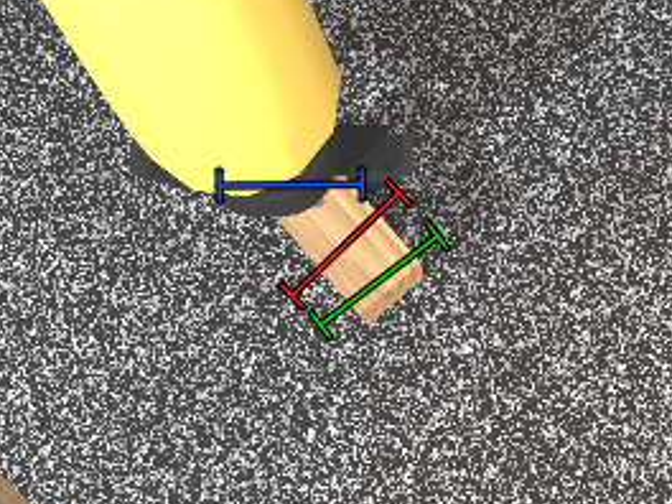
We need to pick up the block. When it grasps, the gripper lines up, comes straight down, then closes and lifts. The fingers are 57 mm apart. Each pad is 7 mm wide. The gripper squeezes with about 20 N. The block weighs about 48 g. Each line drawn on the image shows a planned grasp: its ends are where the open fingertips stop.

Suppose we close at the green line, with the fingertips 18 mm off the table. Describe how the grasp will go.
It's held firmly, and lifts cleanly.
